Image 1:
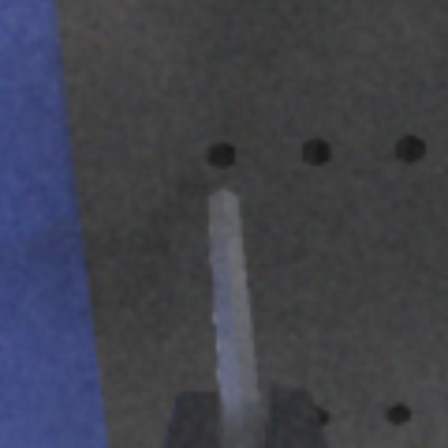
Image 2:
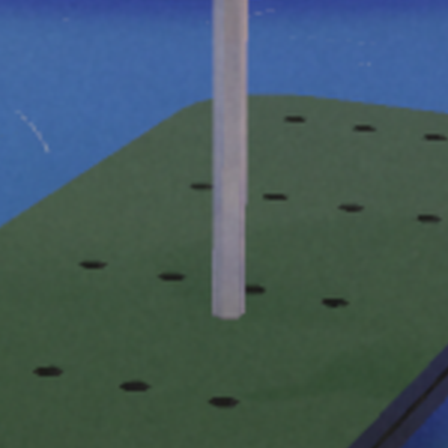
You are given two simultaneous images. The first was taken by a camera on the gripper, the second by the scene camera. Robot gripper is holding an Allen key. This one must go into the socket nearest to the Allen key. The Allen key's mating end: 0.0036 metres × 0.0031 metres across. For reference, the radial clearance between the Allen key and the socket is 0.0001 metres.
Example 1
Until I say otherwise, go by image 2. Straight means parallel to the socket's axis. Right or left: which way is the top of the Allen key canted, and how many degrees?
Left, 2.9 degrees
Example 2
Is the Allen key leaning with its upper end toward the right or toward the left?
Its upper end is leaning toward the left.
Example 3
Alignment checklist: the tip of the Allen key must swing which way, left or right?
left
